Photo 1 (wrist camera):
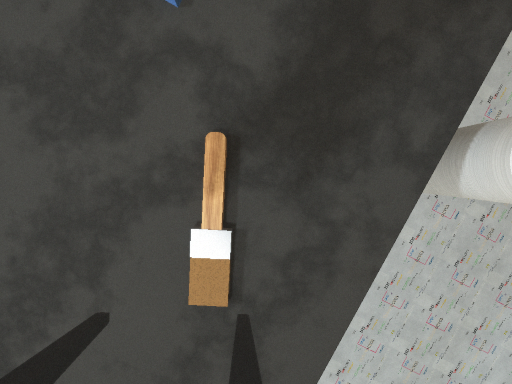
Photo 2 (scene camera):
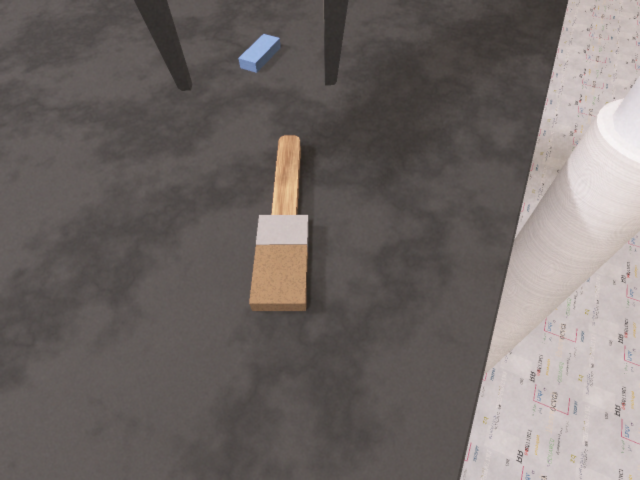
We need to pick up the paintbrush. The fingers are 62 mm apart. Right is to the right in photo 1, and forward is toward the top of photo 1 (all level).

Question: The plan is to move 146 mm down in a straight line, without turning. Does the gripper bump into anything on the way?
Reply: Yes.
